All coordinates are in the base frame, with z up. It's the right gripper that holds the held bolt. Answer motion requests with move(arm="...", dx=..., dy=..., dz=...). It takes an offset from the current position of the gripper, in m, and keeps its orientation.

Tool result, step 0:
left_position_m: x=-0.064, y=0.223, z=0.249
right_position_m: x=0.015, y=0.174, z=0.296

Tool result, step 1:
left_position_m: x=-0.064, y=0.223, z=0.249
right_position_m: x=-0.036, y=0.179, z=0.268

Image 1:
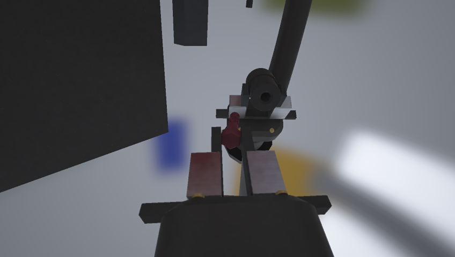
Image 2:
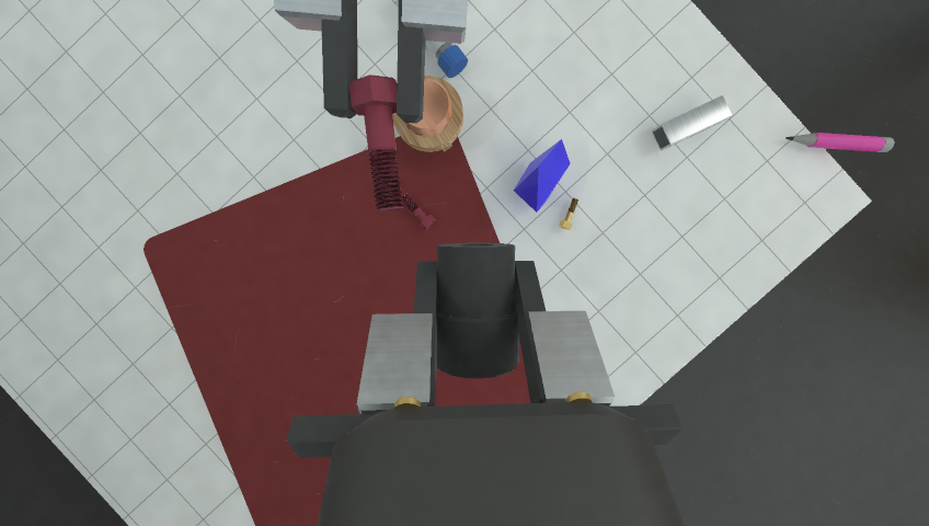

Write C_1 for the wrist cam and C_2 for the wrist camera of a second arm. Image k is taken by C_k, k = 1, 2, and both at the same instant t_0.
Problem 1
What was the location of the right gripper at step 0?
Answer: x=0.015, y=0.174, z=0.296
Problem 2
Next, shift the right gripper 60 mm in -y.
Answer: move(arm="right", dx=0.000, dy=-0.060, dz=0.000)
